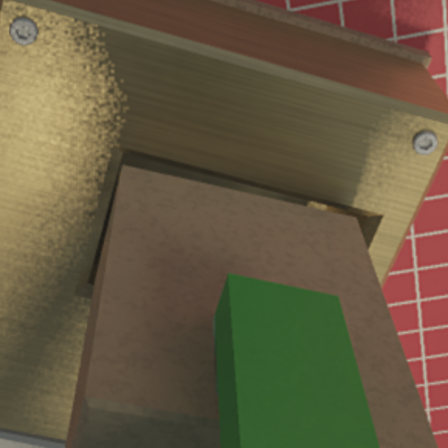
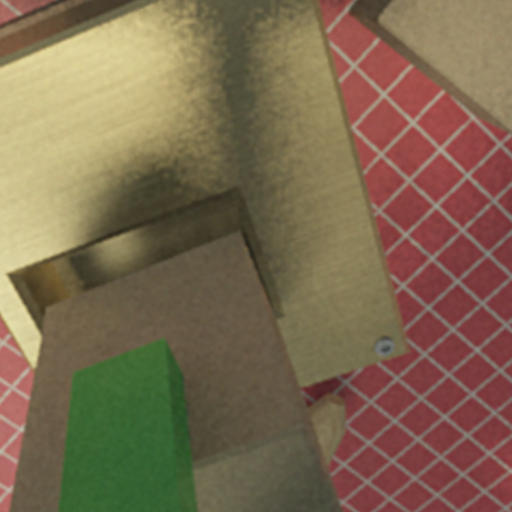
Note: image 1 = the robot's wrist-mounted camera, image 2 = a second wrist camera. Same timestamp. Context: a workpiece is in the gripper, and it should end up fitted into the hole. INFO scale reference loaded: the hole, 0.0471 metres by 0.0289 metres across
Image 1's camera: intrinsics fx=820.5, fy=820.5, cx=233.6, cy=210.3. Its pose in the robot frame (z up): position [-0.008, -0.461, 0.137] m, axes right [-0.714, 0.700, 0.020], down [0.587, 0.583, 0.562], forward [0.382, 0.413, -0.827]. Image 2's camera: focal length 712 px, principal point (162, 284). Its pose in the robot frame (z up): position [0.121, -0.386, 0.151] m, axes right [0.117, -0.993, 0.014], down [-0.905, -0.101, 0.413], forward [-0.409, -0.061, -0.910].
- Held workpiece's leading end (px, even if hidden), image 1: (223, 247)
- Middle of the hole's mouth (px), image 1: (226, 255)
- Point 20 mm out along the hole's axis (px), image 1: (230, 320)
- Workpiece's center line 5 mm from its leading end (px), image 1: (224, 261)
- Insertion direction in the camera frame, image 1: [-0.05, -0.49, 0.87]
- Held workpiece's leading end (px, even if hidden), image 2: (164, 314)
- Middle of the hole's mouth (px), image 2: (149, 295)
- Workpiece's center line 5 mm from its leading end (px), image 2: (165, 327)
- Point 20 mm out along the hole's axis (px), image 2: (152, 349)
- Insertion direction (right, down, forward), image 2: [-0.05, -0.49, 0.87]
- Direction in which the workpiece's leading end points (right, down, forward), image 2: [-0.05, -0.49, 0.87]
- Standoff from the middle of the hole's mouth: 3 mm
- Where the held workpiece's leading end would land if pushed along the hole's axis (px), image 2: (163, 306)
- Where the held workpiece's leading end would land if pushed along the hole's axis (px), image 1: (223, 237)

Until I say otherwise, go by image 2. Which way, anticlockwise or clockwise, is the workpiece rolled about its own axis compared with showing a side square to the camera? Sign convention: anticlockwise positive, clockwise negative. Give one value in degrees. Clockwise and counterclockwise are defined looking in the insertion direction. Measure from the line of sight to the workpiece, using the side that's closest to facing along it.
18

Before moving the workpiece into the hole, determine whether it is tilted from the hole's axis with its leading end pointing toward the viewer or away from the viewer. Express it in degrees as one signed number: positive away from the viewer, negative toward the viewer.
0

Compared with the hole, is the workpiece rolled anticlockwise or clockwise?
Anticlockwise

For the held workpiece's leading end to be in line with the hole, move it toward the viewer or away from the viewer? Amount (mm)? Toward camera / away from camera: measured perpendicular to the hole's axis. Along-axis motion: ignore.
Toward, 3 mm

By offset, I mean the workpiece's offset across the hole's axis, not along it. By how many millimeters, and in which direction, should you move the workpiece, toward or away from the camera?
3 mm toward the camera

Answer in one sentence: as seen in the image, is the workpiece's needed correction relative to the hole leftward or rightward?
Its needed correction is leftward.

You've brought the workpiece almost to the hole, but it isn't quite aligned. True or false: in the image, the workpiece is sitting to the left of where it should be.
False

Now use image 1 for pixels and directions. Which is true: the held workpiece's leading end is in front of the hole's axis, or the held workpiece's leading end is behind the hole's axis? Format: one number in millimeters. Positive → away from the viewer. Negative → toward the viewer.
-4

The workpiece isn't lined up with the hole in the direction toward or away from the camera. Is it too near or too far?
Too near
